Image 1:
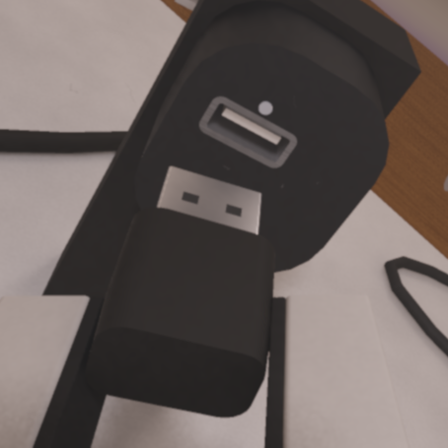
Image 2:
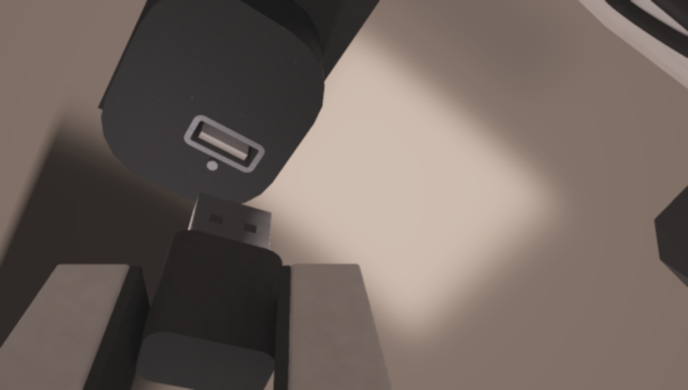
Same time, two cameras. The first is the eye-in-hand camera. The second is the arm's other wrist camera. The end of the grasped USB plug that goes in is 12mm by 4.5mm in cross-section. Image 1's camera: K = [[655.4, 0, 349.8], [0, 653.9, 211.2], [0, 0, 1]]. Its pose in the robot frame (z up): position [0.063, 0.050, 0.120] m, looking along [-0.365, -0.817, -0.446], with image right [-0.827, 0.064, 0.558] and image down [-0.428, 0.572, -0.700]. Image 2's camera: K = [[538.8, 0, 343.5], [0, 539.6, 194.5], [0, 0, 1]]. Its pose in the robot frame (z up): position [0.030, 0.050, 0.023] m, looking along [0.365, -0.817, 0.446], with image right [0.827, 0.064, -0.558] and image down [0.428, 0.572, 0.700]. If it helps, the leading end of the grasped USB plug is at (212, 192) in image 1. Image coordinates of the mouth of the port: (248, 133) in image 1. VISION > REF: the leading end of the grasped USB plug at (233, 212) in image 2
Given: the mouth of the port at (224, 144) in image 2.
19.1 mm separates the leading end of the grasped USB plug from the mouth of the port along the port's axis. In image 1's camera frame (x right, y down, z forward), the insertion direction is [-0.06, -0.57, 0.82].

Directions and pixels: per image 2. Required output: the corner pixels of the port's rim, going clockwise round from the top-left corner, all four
(200, 119), (259, 150), (247, 168), (189, 139)
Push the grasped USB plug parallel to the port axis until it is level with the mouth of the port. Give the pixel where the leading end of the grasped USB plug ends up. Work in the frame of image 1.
(225, 123)
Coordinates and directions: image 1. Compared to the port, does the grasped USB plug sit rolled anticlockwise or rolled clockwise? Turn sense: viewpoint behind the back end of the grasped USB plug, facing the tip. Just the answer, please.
anticlockwise
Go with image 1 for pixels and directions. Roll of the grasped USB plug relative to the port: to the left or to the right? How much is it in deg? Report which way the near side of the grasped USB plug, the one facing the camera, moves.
left, 11.3°
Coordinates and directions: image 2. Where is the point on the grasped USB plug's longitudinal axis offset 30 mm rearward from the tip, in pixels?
(206, 366)
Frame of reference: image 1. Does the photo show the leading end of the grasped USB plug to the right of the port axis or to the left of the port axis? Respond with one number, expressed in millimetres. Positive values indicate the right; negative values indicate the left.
-4
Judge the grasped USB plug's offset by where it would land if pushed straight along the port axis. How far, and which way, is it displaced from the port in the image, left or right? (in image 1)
4 mm left
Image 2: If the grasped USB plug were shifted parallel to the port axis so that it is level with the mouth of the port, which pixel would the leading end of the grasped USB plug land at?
(243, 152)
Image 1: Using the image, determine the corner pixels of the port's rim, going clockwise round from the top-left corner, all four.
(220, 101), (291, 140), (275, 163), (205, 126)
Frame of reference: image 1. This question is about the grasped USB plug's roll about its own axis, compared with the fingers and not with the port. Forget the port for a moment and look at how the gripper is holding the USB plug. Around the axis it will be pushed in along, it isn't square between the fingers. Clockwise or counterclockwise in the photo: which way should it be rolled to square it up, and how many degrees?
counterclockwise, 19.6 degrees
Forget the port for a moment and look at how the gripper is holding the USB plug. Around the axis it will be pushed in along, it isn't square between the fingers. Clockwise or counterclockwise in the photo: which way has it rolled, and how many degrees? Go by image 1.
clockwise, 19.6 degrees
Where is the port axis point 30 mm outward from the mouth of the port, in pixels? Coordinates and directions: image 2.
(200, 248)
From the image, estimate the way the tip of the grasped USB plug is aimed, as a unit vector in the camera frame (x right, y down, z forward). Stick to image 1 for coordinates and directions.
[-0.06, -0.57, 0.82]
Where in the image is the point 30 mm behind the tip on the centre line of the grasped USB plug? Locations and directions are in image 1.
(176, 374)
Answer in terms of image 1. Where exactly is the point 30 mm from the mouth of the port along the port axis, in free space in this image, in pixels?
(232, 255)
